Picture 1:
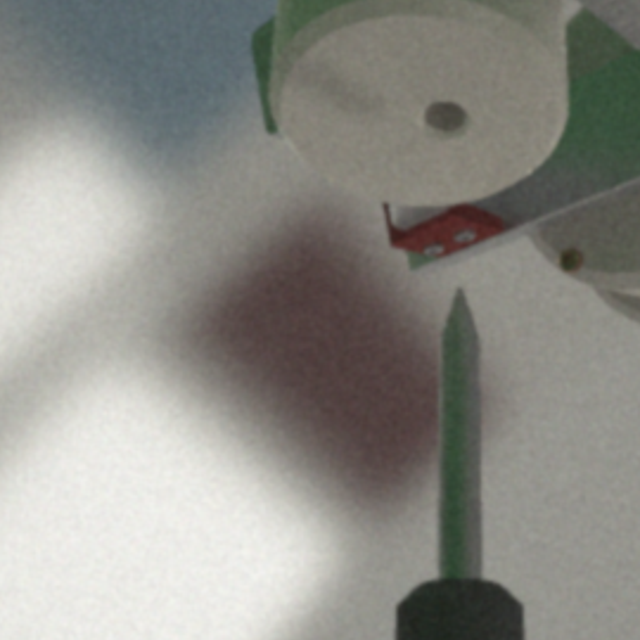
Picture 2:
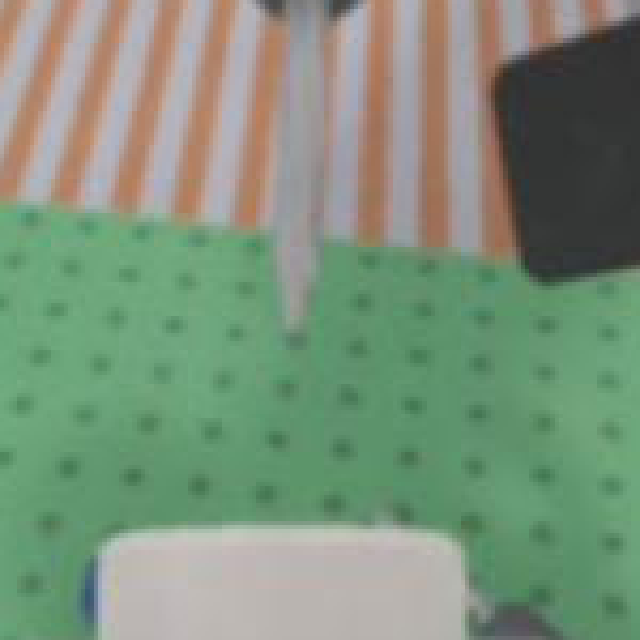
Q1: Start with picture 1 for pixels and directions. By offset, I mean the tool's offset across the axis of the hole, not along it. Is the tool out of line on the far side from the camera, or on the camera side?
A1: On the far side from the camera, 5.0 mm.

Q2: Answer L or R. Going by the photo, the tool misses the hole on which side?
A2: R

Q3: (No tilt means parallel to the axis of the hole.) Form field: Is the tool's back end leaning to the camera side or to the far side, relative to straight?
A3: The back end leans 4° to the camera side.
